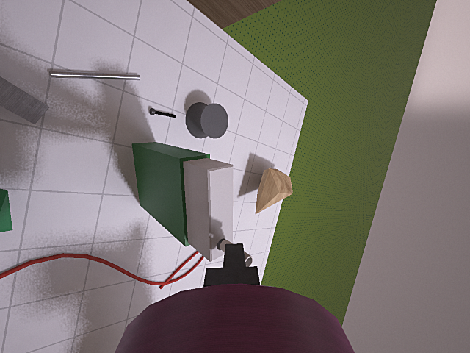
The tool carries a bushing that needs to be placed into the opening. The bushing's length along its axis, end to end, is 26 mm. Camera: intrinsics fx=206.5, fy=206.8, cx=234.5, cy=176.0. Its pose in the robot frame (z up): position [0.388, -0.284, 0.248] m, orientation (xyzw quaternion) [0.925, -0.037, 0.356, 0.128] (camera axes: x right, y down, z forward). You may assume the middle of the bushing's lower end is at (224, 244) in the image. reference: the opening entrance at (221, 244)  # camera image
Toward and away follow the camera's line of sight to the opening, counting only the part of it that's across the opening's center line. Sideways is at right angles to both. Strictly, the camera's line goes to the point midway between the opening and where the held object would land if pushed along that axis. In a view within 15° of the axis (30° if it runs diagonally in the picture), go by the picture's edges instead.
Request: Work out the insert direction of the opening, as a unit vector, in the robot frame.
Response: [0.00, 0.00, -1.00]

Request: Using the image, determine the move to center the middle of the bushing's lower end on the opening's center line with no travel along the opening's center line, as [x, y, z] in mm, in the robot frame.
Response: [-0.2, -0.8, 0.0]

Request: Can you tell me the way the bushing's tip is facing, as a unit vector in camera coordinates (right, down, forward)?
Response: [-0.64, -0.18, 0.74]

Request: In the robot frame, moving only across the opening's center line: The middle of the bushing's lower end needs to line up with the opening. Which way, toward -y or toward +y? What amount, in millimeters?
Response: 1 mm -y

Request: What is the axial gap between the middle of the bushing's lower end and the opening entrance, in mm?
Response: 3

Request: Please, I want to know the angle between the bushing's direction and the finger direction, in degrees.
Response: 39.5

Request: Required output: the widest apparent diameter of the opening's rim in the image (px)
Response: 12

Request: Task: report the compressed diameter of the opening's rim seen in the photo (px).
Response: 8

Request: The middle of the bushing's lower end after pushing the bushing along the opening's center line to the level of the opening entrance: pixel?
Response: (222, 243)

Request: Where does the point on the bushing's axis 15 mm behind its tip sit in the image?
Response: (237, 254)
